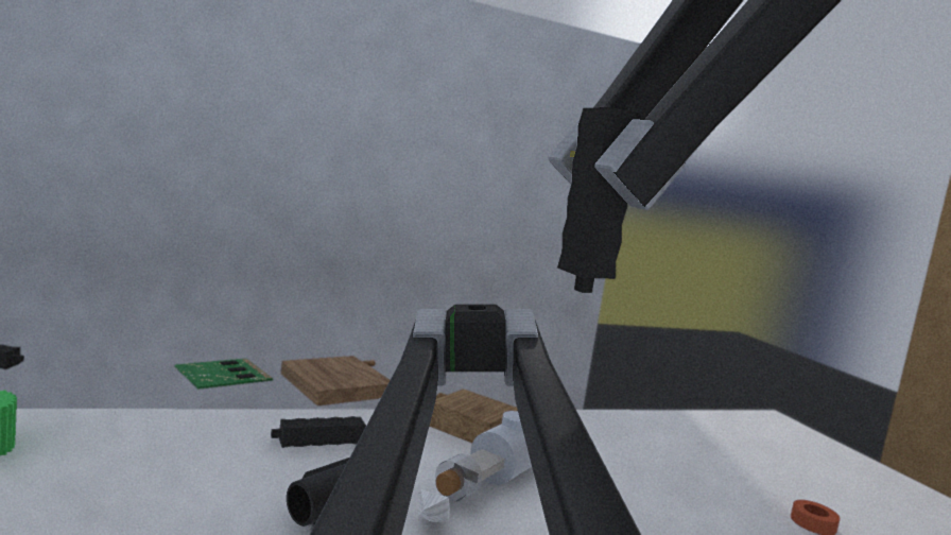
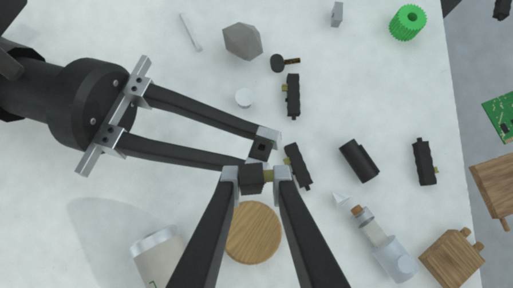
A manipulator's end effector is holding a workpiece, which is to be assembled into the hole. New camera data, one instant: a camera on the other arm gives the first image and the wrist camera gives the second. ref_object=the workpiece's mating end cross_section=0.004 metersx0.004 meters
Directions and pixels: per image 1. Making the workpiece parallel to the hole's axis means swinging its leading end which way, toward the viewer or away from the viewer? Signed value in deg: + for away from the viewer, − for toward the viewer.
1

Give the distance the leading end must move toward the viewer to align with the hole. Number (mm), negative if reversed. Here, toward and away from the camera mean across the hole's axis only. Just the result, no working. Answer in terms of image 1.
4.8

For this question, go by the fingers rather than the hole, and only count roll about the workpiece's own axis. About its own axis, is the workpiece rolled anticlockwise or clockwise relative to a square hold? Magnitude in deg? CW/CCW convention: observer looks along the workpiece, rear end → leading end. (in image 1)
Unclear from this view: probably between 7° clockwise and 27° anticlockwise. I'd look again from closer, or from another side.

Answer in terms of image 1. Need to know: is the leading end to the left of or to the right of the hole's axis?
right

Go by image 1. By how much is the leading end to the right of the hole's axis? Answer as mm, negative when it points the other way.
28.7

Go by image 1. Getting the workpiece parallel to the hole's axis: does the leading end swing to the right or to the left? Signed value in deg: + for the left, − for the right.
-7

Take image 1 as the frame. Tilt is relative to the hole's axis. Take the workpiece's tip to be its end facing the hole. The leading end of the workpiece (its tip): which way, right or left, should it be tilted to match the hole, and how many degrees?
Right, 7°

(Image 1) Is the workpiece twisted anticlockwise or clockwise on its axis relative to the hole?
anticlockwise

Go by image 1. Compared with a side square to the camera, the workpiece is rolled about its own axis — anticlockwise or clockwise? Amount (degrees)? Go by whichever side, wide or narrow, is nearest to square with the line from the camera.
Unclear from this view: probably between 21° anticlockwise and 55° anticlockwise. I'd look again from closer, or from another side.
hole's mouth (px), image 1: (477, 307)
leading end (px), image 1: (583, 291)
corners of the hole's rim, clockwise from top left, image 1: (468, 305), (485, 305), (485, 309), (468, 309)
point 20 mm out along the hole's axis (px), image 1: (477, 234)
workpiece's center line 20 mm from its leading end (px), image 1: (594, 218)
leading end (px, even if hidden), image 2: (250, 186)
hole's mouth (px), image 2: (261, 147)
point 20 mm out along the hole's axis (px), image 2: (264, 135)
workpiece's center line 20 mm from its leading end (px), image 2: (250, 182)
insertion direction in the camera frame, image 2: [-0.06, 0.37, 0.93]
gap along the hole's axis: 4.0 mm
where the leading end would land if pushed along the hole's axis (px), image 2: (250, 188)
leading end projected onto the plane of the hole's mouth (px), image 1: (582, 305)

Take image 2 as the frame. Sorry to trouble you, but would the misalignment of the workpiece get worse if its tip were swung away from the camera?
Yes

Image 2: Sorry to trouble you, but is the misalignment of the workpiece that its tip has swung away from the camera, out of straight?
Yes
